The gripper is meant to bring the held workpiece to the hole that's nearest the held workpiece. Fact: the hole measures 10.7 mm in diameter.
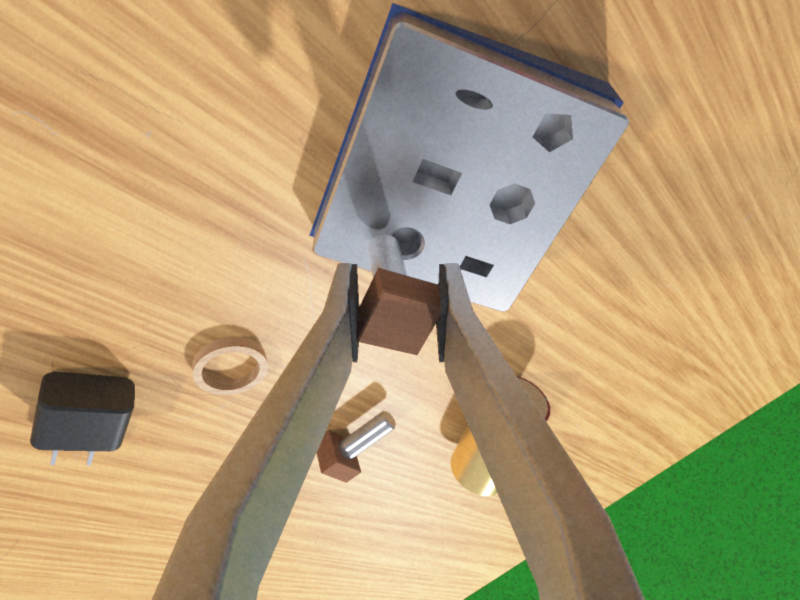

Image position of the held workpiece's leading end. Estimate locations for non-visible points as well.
(383, 246)

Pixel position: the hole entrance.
(405, 243)

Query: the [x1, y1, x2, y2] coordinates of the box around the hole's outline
[389, 230, 421, 257]

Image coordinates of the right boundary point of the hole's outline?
(421, 243)

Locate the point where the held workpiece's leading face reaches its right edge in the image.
(395, 245)

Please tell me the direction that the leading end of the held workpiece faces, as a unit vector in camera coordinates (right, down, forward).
[-0.14, -0.60, 0.79]

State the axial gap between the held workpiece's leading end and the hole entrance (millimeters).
4.2 mm

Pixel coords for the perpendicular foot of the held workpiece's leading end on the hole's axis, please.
(406, 250)

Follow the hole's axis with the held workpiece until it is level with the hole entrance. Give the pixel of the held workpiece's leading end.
(382, 239)

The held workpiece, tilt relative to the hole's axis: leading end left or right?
left

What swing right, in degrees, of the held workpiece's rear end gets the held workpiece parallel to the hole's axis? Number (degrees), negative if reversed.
-6

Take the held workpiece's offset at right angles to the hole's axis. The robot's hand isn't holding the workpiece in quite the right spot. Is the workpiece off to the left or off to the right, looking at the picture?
It's off to the left.

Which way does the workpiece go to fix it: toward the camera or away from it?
Away from the camera, 2.1 mm.

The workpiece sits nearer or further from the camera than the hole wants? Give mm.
Nearer, 2.1 mm.
